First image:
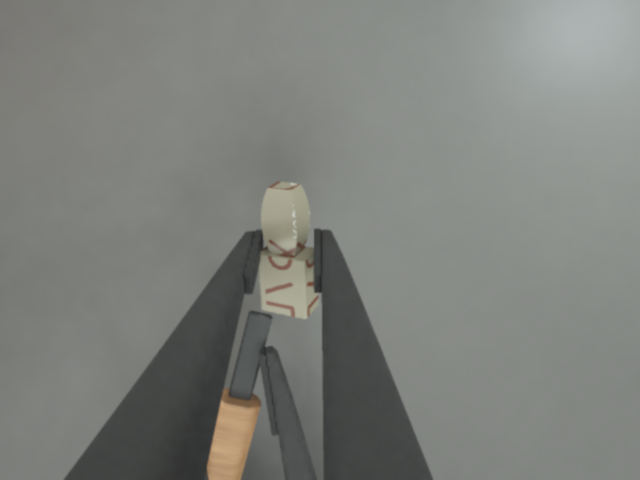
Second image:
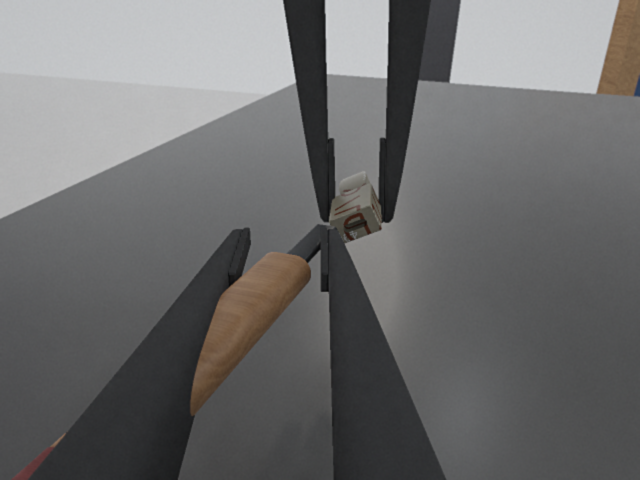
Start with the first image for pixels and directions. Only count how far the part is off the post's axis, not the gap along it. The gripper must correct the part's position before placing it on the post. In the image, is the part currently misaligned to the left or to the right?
To the right
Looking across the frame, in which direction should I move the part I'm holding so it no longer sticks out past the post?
To the left.
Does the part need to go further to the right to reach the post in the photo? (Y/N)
N
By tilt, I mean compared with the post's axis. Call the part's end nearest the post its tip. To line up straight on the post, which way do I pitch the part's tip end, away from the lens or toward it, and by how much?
Toward the lens, 6°
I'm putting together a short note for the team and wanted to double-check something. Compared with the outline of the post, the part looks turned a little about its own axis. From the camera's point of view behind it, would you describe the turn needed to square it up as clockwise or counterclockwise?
Counterclockwise
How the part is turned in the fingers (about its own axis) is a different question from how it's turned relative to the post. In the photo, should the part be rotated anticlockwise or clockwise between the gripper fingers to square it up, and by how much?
It should be rotated 23° anticlockwise between the fingers.
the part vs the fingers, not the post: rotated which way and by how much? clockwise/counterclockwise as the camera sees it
clockwise, 23°
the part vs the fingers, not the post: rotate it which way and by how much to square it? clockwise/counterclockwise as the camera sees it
counterclockwise, 23°
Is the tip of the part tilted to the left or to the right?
The tip is tilted to the right.
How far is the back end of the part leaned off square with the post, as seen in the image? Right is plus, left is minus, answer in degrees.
-16°
